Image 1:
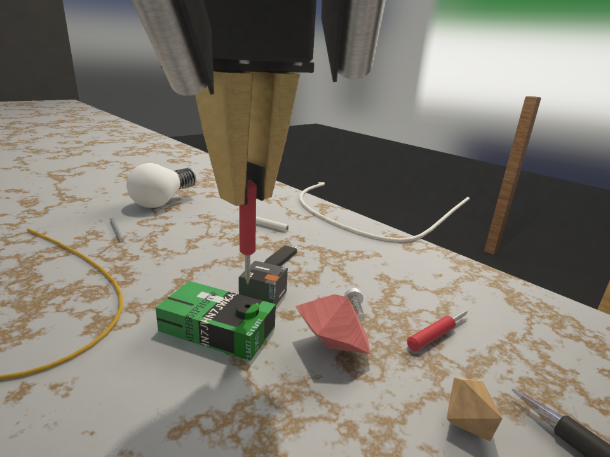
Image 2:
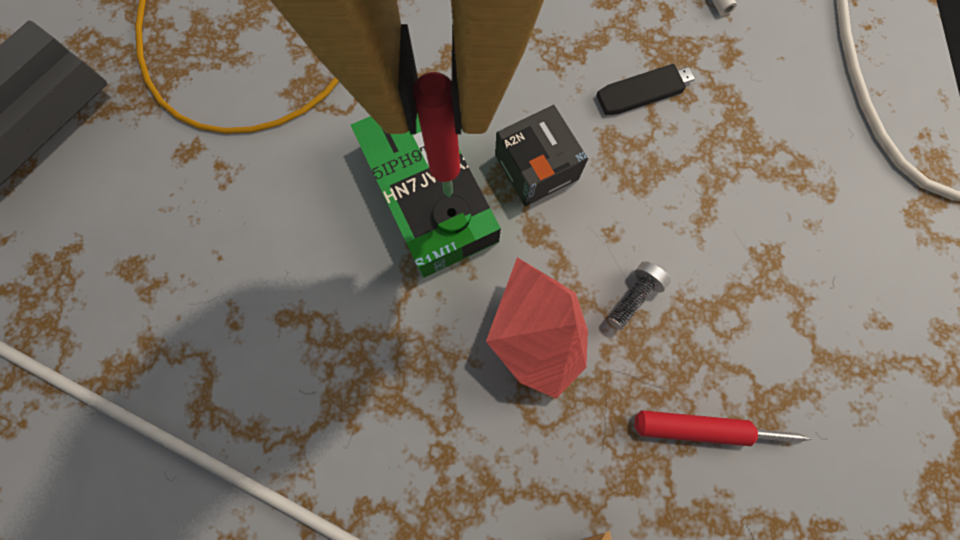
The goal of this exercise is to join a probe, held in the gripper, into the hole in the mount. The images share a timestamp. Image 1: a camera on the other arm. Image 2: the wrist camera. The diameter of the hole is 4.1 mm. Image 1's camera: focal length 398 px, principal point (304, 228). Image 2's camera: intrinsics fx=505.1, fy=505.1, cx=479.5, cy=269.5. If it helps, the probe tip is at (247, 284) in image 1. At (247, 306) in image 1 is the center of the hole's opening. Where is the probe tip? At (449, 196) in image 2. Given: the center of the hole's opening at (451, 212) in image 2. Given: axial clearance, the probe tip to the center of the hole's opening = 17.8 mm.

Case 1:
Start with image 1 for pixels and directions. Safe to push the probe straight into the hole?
Yes. It's lined up and straight, so push it straight in.
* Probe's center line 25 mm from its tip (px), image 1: (247, 251)
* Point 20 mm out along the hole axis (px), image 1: (247, 281)
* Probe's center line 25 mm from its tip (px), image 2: (445, 168)
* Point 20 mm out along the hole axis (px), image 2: (448, 193)
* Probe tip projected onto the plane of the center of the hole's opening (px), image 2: (451, 212)
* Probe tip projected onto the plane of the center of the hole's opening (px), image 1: (247, 306)
